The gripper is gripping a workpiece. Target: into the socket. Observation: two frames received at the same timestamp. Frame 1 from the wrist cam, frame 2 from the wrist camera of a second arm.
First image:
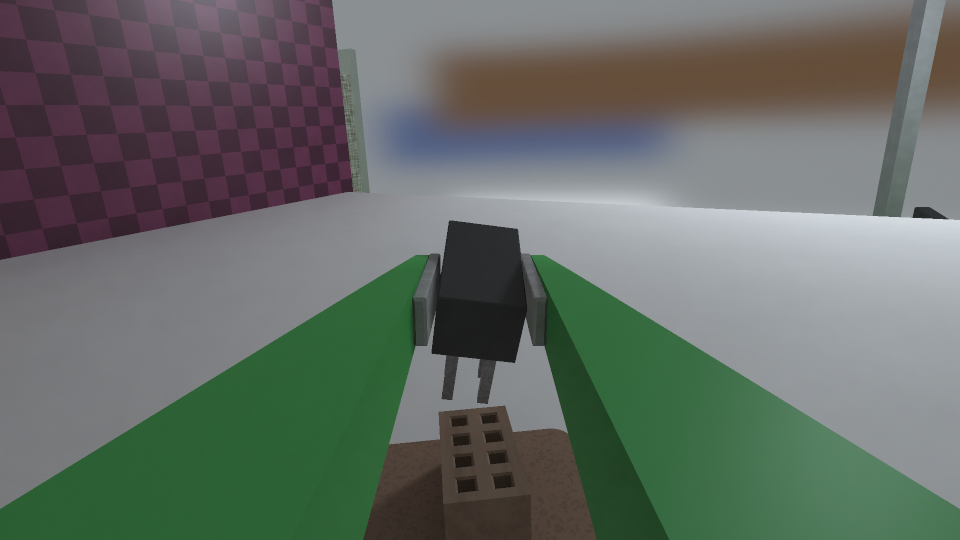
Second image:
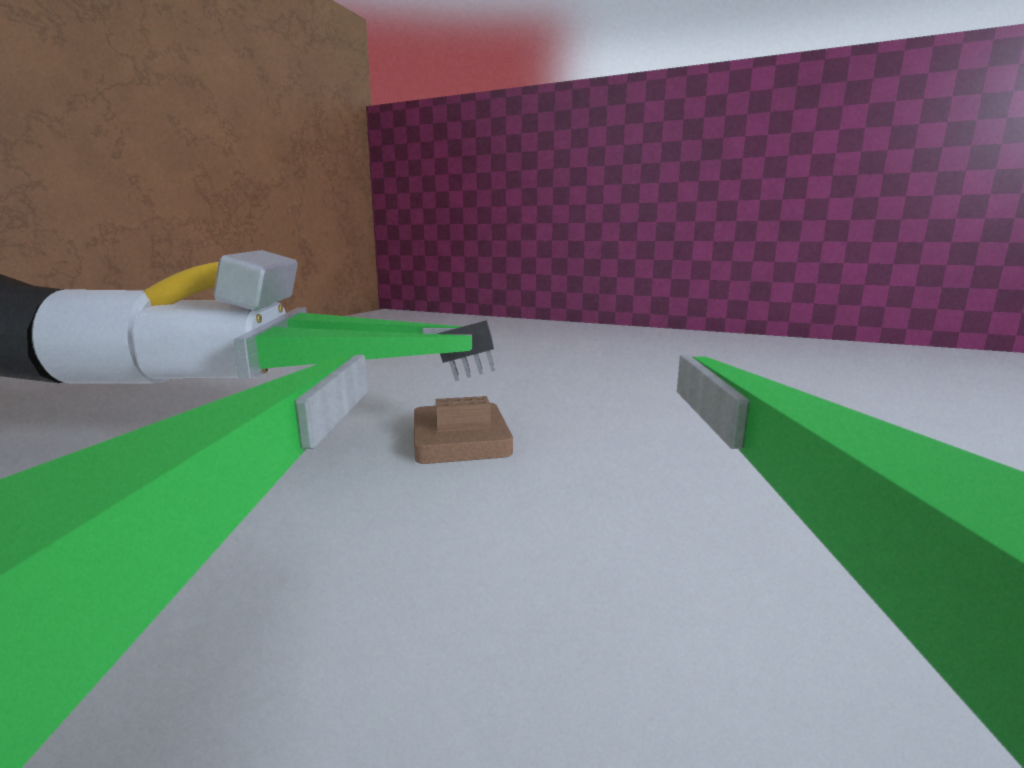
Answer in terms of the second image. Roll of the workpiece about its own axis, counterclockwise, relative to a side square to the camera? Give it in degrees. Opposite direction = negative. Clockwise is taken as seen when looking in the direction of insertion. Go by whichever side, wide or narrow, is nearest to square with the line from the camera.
-5
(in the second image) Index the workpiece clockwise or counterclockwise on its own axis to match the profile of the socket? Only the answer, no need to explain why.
Counterclockwise
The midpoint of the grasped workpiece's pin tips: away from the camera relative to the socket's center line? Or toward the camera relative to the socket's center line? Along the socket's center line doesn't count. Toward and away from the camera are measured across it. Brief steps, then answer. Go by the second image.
The second image: leading end at (474, 372), socket at (462, 401)
The first image: leading end at (466, 361), socket at (478, 447)
Let g be the gap along the axis, d the offset away from the second image's camera, and s the offset to the right in the second image
s ≈ 8.5 mm
In the second image it looks 18.4 mm out along the axis: 0.95 g + 0.3 d = 18.4
In the first image it looks -2.0 mm across the axis (right is positive): -1.0 d + 0.02 s = -2.0
Solving: g = 18.7 mm, d = 2.2 mm
Answer: Away
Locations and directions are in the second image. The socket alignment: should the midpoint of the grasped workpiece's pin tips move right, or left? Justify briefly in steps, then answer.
Leading end at (474, 372), socket at (462, 401)
Gap along the axis ≈ 18.7 mm
Pushed straight in, it lands at (475, 400)
Its miss has a component of 13.0 px right
Scale that way ≈ 1.53 px/mm
Offset = 13.0 / 1.53 = 8.5 mm
Answer: Left
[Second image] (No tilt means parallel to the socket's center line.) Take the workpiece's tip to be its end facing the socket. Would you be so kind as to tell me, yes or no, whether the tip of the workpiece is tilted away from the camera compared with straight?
Yes
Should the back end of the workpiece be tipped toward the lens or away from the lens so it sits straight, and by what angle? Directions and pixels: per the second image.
Away from the lens, 10°
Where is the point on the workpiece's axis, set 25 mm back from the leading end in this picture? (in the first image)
(480, 276)
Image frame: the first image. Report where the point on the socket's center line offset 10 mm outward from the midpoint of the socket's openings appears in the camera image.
(477, 411)
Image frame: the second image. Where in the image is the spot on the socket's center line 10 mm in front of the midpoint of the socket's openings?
(462, 386)
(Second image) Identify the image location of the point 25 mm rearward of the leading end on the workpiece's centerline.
(464, 337)
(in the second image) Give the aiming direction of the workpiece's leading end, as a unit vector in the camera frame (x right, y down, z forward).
[0.23, 0.88, 0.42]
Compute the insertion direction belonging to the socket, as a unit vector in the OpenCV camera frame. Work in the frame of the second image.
[-0.01, 0.97, 0.25]
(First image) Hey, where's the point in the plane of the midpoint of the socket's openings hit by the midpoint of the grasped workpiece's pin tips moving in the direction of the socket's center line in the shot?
(470, 427)
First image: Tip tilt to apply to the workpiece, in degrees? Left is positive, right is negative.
-9°
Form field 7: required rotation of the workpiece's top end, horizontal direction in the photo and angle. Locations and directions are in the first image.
Left, 9°
